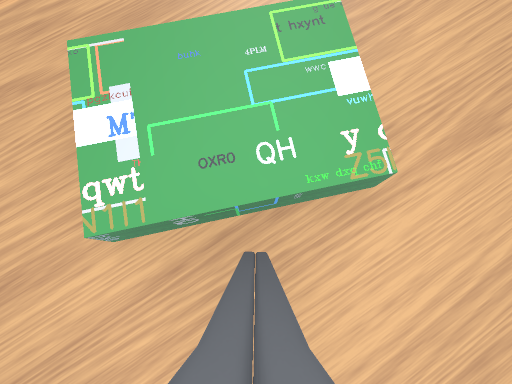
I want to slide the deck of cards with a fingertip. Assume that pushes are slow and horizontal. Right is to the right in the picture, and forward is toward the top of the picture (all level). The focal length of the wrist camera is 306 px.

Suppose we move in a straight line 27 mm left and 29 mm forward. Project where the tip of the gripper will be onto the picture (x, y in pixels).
(176, 181)

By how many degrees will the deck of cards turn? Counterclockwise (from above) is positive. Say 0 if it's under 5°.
-20
